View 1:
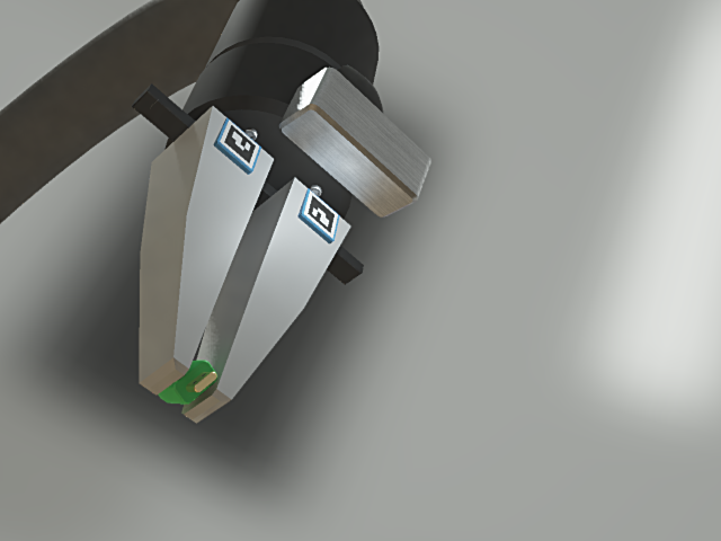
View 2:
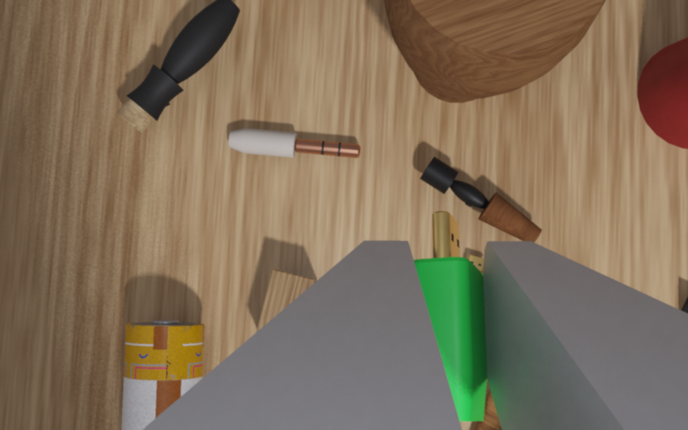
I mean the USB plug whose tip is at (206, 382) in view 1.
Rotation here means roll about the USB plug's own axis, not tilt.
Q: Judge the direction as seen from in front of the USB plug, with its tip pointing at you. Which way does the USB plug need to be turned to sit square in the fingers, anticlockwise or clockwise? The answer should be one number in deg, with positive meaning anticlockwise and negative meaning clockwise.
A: 19
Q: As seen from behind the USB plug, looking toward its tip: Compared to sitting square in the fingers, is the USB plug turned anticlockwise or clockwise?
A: anticlockwise
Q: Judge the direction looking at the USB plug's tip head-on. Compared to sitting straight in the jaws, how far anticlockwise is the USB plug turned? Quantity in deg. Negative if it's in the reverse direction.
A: -19
